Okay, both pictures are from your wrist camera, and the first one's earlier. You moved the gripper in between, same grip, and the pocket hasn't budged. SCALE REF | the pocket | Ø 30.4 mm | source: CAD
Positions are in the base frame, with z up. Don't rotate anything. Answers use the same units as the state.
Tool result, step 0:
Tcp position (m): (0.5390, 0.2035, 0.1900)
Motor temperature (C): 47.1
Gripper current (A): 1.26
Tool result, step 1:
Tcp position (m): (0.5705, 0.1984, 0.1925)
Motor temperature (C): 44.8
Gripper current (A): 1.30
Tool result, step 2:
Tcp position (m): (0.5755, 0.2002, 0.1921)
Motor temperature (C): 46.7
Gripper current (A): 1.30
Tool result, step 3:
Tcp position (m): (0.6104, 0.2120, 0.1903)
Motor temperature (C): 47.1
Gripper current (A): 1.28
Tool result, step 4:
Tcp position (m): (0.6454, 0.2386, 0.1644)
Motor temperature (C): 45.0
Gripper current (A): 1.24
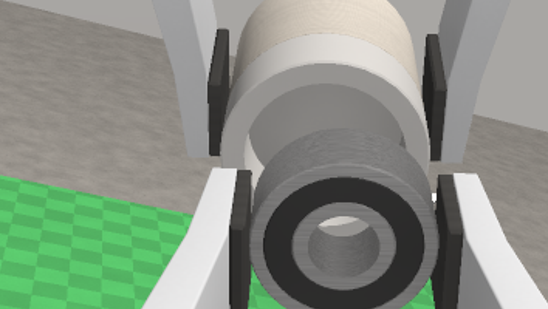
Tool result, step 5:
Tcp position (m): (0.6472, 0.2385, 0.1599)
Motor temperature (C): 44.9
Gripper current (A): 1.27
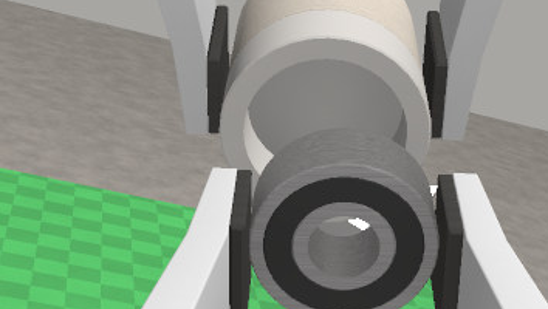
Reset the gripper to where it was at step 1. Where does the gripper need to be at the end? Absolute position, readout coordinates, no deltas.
(0.5705, 0.1984, 0.1925)

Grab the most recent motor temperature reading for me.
44.9 C
